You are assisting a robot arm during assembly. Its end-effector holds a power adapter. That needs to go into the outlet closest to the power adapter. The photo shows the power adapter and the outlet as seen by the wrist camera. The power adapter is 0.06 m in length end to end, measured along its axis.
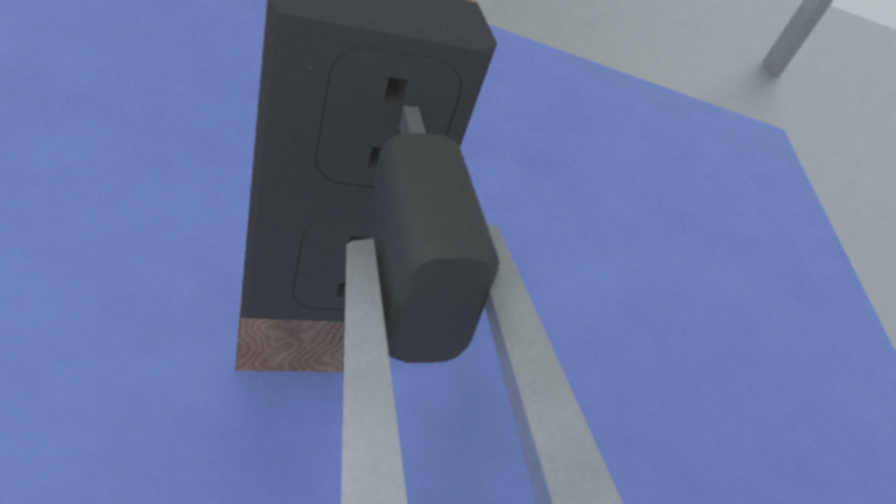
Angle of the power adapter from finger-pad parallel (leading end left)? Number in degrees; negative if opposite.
+1
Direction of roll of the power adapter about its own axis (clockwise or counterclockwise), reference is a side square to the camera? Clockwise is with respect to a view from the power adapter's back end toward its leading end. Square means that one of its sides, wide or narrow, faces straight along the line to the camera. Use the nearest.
Clockwise
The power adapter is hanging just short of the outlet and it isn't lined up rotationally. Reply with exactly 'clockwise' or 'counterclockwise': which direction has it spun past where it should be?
counterclockwise
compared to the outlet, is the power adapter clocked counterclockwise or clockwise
counterclockwise
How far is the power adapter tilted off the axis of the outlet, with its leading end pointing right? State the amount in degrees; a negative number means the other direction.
-1
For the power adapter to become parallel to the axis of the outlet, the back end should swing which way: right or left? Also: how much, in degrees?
Left, 1 degree
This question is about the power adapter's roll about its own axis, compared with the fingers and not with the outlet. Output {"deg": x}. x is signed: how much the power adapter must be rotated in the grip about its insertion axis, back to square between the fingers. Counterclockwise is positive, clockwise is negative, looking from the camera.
{"deg": 13}
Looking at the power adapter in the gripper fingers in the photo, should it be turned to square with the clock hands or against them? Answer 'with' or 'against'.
against
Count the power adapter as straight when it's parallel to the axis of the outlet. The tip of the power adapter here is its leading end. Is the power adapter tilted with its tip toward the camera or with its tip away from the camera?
It's tilted 2° with its tip away from the camera.
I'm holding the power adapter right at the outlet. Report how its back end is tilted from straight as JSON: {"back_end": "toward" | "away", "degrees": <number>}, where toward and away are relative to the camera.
{"back_end": "toward", "degrees": 2}
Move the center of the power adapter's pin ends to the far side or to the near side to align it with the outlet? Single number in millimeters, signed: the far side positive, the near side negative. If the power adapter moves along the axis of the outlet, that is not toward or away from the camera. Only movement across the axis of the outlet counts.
-7.1
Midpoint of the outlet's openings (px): [386, 126]
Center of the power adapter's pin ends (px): [401, 150]
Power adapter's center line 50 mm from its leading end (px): [432, 279]
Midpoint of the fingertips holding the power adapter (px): [422, 242]
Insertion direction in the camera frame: [-0.18, -0.71, 0.68]
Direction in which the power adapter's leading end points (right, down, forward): [-0.19, -0.69, 0.70]
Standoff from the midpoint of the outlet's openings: 2.5 mm
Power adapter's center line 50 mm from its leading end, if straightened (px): [430, 283]
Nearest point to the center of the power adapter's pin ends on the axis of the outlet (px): [387, 131]
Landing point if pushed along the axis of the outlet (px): [400, 144]
